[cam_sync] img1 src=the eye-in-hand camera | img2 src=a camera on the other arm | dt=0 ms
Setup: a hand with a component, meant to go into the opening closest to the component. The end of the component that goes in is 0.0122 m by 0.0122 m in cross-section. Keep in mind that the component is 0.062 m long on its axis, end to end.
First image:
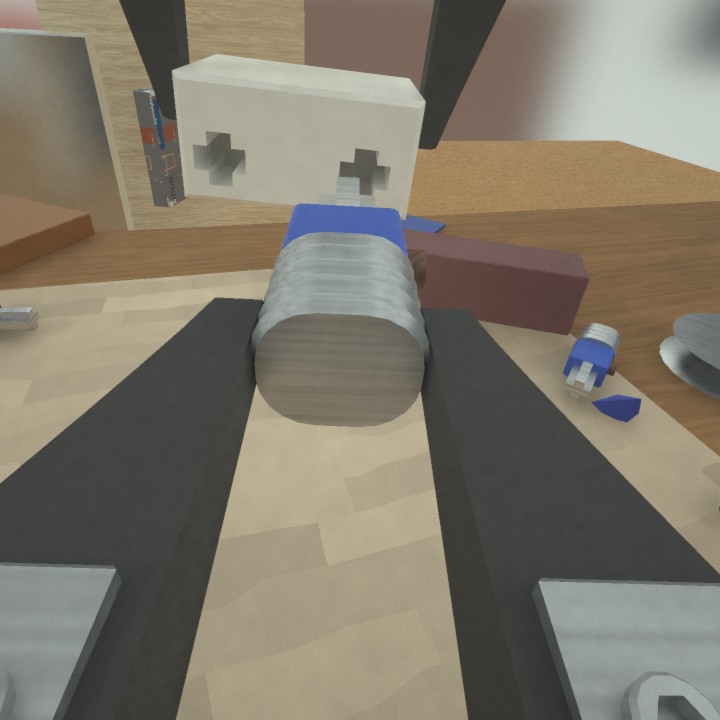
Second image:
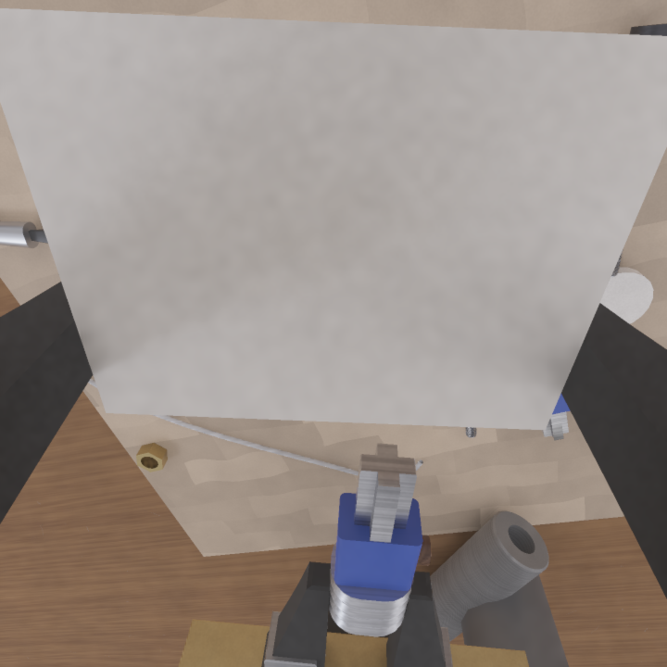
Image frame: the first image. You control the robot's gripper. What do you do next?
Turn the component 3 degrees clockwise, as seen from its back end. Move the component 4.2 mm right and 2.1 mm to the far side. Then guide it straight in.

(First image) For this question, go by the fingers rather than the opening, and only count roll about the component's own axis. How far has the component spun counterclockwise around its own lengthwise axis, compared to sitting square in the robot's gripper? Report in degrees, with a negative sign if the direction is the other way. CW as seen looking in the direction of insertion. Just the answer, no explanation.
0
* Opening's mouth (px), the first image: (364, 176)
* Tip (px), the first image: (347, 204)
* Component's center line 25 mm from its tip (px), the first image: (345, 250)
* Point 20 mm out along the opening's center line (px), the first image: (365, 200)
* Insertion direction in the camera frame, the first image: [0.00, -0.60, 0.80]
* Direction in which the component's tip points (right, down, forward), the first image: [0.00, -0.60, 0.80]
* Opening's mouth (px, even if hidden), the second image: (428, 353)
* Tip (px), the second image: (388, 464)
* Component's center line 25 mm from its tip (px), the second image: (377, 530)
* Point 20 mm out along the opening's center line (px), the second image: (413, 430)
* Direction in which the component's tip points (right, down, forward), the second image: [0.03, -0.83, -0.56]
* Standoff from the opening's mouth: 29.1 mm
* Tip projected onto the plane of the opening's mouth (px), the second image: (405, 357)
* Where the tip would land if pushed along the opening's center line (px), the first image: (348, 168)
